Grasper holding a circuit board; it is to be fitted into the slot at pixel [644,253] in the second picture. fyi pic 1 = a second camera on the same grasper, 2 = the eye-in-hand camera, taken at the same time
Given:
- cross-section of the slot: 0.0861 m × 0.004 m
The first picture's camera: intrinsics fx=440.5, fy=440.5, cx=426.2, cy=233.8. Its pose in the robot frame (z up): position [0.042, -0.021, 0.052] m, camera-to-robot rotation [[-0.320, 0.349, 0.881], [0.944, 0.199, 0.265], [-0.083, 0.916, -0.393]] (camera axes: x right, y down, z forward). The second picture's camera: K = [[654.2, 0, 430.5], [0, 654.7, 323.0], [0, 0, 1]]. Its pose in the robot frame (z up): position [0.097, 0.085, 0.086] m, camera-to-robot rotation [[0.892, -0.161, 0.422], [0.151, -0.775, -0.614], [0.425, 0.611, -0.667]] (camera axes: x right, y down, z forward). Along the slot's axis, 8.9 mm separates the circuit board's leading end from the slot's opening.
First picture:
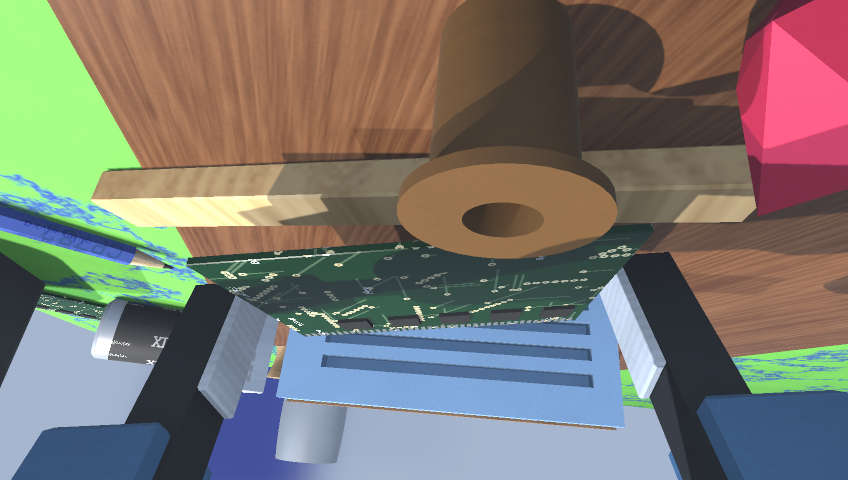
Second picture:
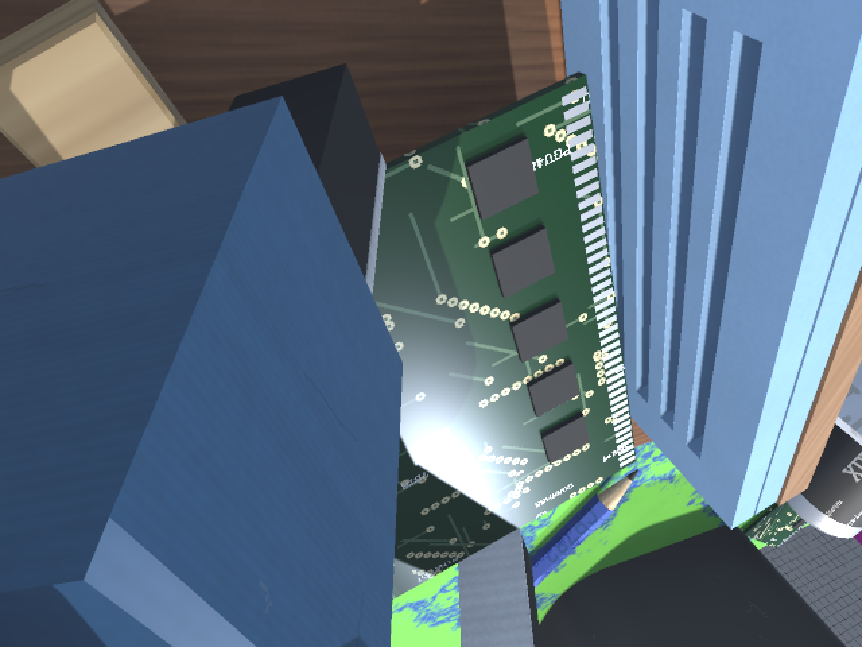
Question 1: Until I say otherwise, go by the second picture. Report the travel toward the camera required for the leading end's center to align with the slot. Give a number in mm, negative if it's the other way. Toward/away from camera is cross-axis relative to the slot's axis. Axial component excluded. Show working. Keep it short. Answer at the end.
The second picture: leading end at (615, 312), slot at (644, 253)
The first picture: leading end at (437, 326), slot at (455, 320)
Let g be the gap along the axis, d the offset away from the second picture's camera, and s the offset downward in the second picture
s ≈ 6.4 mm
In the second picture it looks 8.6 mm out along the axis: 0.9 g + 0.44 d - 0.01 s = 8.6
In the first picture it looks -5.9 mm across the axis (right is positive): -0.65 d - 0.76 s = -5.9
Solving: g = 8.8 mm, d = 1.6 mm
Final answer: +1.6
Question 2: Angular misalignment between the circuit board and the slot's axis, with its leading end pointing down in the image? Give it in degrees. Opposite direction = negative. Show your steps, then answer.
Leading end at (615, 312)
30 mm back along its center line: (458, 396)
If it were straight, that would be at (459, 398)
The difference has a component of 2.4 px up in the image
At about 6.24 px/mm, that's 2.4 / 6.24 = 0.4 mm
Its tail end leans asin(0.4 / 30) = 1° that way, so its leading end points down in the image
Final answer: +1
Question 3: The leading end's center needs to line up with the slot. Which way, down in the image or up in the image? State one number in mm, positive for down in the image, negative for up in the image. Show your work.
Leading end at (615, 312), slot at (644, 253)
Gap along the axis ≈ 8.9 mm
Pushed straight in, it lands at (659, 288)
Its miss has a component of 38.0 px down in the image
Scale that way ≈ 5.97 px/mm
Offset = 38.0 / 5.97 = 6.4 mm
Final answer: -6.4
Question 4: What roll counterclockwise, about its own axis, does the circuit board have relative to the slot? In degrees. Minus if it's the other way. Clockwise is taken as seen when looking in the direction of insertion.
+7
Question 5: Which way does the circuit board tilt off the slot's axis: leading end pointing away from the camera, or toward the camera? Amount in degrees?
Toward, 1 degree
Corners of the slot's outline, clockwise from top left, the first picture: (330, 307), (589, 322), (590, 335), (329, 318)
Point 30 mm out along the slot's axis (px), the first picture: (451, 295)
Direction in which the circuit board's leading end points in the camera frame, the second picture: [0.88, -0.45, 0.12]
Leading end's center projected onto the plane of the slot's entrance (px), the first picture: (439, 331)
